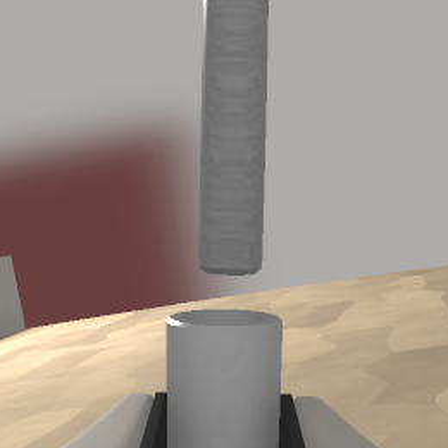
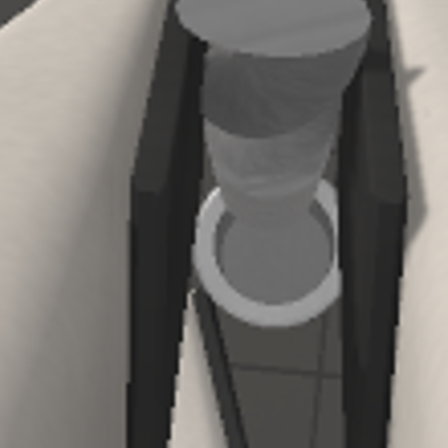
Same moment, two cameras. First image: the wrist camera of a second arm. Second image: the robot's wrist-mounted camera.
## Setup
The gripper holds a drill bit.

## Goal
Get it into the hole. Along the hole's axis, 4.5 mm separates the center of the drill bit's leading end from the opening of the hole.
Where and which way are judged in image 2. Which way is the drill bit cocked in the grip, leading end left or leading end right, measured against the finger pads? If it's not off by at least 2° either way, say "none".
none
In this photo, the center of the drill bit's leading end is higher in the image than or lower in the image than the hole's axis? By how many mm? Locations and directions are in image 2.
4.4 mm higher
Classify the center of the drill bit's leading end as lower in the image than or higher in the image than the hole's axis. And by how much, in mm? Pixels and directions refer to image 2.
4.4 mm higher
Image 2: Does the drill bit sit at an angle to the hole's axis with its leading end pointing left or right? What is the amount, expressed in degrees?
0.8° left
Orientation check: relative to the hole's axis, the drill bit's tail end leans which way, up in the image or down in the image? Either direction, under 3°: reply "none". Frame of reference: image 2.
none
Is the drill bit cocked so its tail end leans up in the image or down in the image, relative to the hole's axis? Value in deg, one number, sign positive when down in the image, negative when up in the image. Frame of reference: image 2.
-0.1
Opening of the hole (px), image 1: (224, 317)
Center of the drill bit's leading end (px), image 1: (229, 272)
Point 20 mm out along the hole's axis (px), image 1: (226, 135)
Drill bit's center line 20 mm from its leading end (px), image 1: (233, 99)
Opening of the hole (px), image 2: (274, 244)
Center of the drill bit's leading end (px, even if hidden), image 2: (267, 183)
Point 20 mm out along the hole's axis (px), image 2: (272, 228)
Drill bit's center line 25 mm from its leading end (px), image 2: (268, 148)
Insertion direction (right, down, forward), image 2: [0.04, 0.23, 0.97]
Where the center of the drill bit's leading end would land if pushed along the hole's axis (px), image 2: (268, 188)
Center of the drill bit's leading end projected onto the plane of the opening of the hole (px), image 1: (229, 311)
